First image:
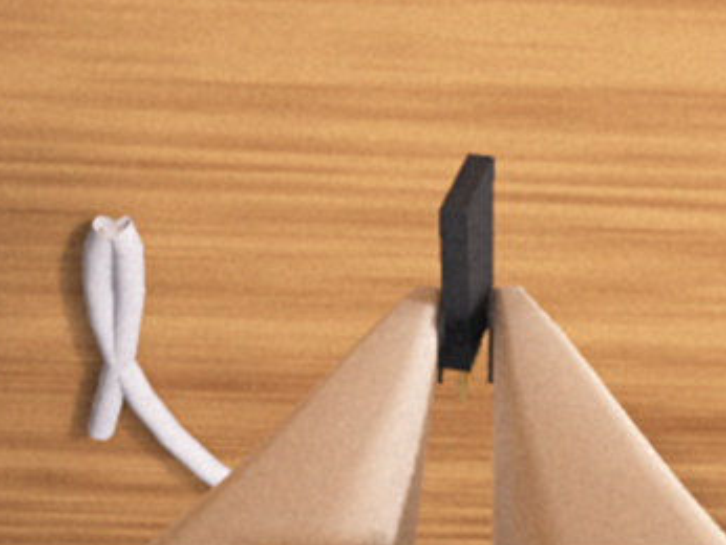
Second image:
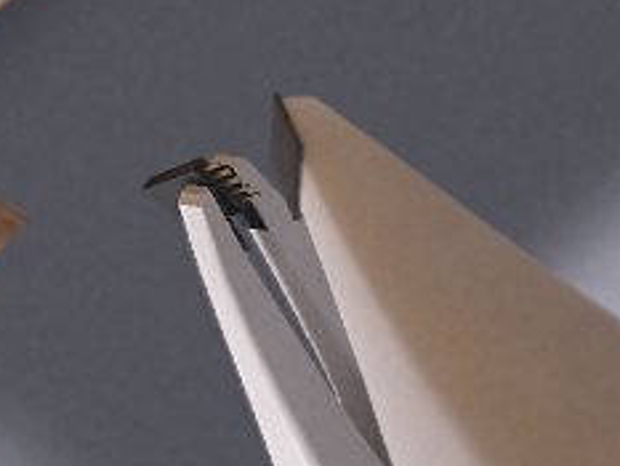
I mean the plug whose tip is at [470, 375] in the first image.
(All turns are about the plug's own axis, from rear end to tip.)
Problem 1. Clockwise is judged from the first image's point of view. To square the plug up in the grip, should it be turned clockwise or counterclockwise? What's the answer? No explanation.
counterclockwise
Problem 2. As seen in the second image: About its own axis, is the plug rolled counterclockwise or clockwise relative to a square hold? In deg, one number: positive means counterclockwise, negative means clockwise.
13
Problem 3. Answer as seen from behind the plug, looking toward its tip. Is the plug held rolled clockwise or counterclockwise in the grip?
clockwise
